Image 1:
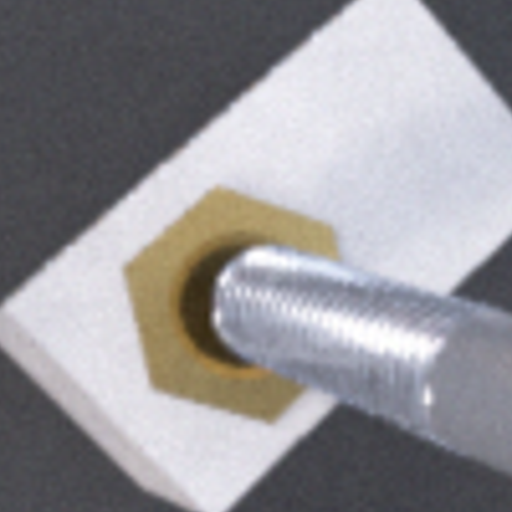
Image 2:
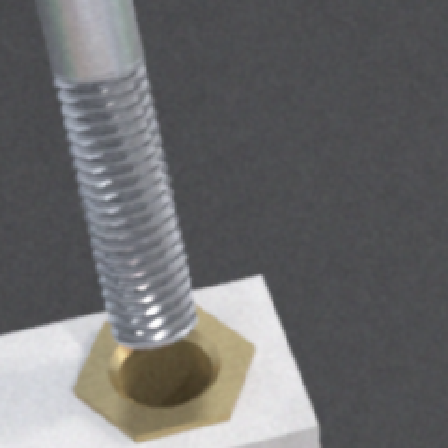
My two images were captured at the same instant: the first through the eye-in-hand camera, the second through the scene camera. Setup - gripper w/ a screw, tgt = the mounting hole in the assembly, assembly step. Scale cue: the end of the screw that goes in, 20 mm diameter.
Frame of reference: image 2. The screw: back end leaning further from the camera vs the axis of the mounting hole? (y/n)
yes
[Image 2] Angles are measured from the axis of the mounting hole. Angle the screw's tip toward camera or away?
away
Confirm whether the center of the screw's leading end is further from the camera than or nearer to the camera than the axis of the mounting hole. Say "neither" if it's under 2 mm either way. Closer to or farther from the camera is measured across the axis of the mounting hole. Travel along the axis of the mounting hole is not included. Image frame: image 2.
neither
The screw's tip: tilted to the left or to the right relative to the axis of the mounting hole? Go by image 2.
right
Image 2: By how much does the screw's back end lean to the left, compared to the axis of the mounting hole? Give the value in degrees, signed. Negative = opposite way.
4
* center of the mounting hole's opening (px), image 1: [244, 305]
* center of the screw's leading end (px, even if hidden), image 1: [267, 302]
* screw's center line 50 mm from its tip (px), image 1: [427, 362]
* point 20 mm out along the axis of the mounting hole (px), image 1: [270, 300]
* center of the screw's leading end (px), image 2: [155, 328]
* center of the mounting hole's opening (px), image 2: [164, 366]
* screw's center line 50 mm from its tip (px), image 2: [111, 126]
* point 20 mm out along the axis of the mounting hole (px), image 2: [156, 304]
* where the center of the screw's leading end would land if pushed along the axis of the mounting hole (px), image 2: [160, 364]
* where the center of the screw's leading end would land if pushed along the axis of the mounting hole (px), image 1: [251, 305]
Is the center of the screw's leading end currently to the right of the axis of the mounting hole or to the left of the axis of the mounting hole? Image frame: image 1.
right
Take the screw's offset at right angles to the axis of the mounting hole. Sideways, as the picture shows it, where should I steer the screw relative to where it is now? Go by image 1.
Further left
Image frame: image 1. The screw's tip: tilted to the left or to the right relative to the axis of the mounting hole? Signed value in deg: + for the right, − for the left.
-14
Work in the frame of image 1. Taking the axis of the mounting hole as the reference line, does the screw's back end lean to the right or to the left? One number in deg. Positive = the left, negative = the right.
-14
